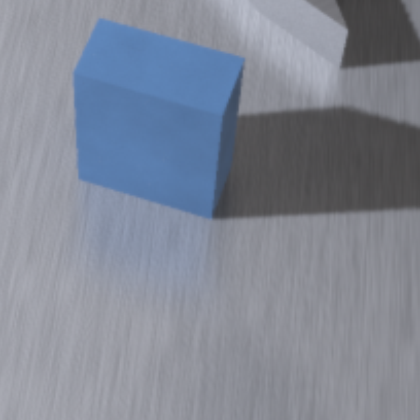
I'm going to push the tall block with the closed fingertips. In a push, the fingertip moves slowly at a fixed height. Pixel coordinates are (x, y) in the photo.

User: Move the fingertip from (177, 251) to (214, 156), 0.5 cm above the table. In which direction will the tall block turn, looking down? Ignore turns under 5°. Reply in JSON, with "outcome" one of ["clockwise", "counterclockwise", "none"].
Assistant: {"outcome": "counterclockwise"}
